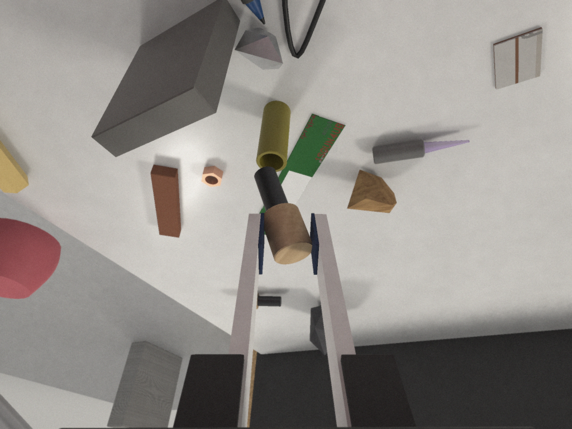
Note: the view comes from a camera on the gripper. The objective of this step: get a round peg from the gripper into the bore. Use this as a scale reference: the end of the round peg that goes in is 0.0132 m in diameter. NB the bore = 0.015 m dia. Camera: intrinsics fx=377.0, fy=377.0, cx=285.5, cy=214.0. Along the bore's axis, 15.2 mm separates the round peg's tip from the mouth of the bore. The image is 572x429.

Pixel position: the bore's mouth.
(271, 162)

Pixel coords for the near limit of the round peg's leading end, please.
(265, 166)

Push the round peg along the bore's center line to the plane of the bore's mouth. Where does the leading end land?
(266, 155)

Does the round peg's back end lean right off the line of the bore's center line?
Yes

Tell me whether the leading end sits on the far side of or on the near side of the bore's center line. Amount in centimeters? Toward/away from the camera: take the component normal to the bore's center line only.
Near side, 0.57 cm

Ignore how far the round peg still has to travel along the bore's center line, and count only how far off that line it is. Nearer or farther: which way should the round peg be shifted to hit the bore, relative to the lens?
Farther

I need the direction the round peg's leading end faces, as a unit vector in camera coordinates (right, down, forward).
[-0.30, -0.79, 0.54]

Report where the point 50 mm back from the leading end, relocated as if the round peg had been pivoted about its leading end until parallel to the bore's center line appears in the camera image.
(255, 245)

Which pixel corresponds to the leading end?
(264, 173)

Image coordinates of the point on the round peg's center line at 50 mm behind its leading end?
(290, 243)

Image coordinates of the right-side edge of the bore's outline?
(283, 163)
